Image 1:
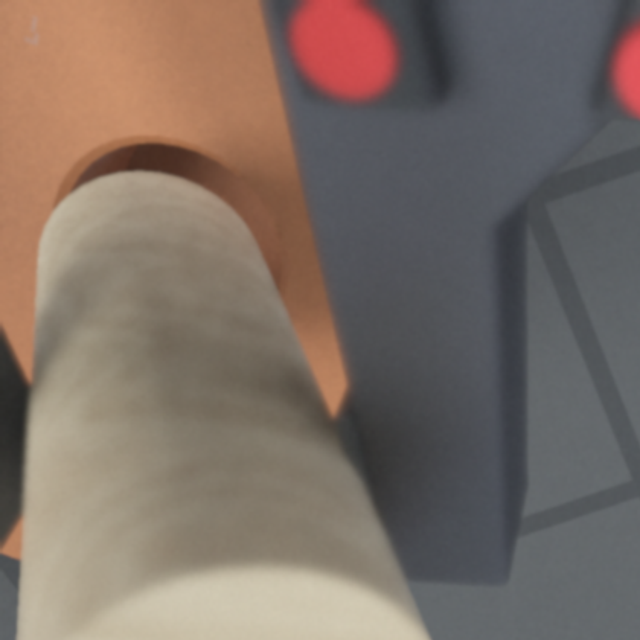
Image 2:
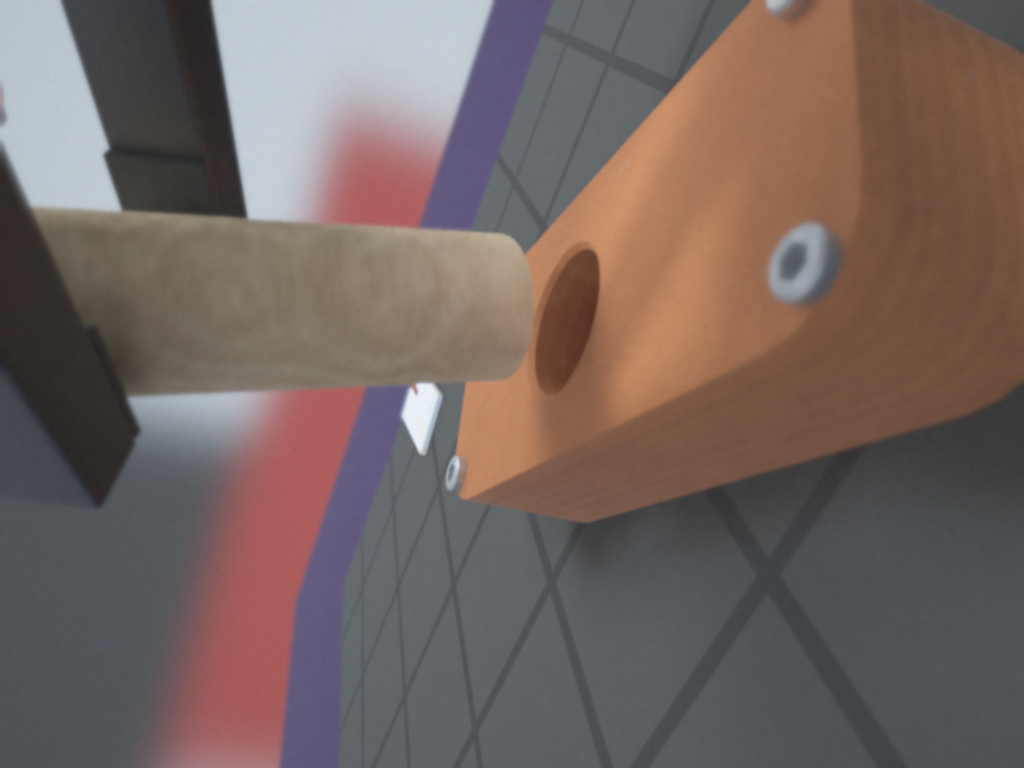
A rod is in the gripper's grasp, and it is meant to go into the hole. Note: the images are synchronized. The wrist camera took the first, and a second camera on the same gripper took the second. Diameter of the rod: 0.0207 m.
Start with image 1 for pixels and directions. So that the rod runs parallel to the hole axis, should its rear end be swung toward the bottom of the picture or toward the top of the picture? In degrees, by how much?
Up, 3°
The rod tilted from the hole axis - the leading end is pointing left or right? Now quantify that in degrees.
Left, 18°
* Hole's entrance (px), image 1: (173, 250)
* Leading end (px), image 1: (156, 275)
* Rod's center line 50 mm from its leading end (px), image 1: (198, 484)
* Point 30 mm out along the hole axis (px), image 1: (74, 335)
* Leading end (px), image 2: (497, 307)
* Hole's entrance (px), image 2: (560, 320)
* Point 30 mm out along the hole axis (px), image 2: (360, 263)
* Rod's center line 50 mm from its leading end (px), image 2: (96, 305)
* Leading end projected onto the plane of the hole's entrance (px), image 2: (561, 326)
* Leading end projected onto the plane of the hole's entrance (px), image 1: (184, 250)
